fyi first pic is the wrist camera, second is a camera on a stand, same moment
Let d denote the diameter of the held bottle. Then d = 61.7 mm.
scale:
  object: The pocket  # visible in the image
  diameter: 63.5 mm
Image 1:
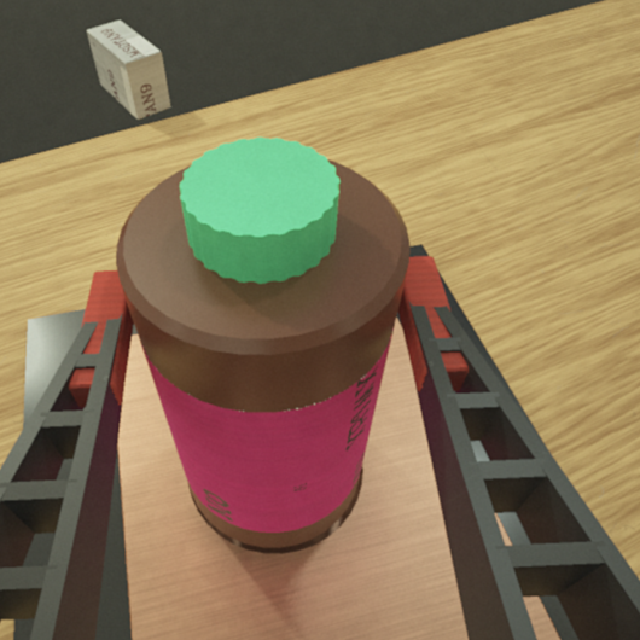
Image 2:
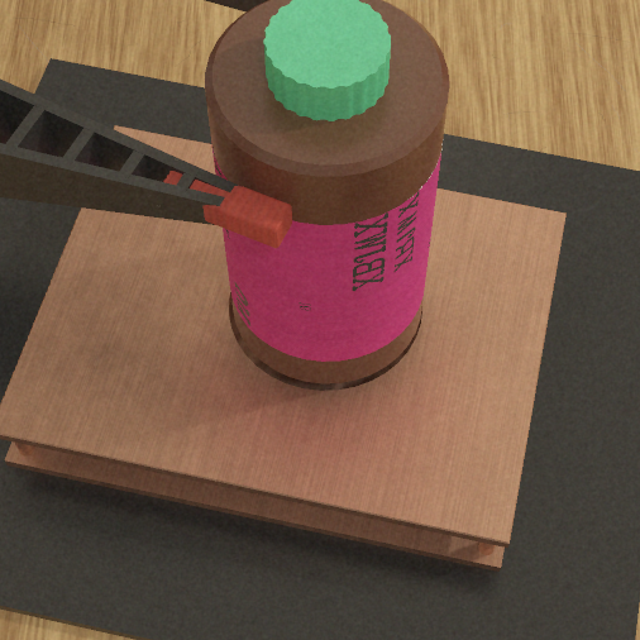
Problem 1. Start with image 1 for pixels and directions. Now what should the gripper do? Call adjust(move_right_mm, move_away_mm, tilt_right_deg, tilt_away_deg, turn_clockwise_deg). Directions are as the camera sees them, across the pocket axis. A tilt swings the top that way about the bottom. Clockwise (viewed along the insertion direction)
adjust(0.6, -0.4, 0, 0, 0)

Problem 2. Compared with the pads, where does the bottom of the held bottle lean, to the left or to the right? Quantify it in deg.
Right, 0.2°
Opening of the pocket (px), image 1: (274,462)
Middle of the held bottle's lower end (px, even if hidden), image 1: (273,461)
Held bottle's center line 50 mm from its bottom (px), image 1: (269,386)
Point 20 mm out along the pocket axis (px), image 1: (273,436)
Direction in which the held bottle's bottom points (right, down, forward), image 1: [0.03, 0.64, 0.77]
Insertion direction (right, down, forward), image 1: [0.03, 0.64, 0.77]
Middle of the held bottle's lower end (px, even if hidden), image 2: (327,303)
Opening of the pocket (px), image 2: (325,304)
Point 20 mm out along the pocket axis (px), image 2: (325,271)
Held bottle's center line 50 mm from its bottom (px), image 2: (327,214)
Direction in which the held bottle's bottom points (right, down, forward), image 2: [-0.04, 0.49, 0.87]
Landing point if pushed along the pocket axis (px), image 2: (327,303)
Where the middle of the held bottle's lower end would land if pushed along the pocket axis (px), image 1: (273,461)
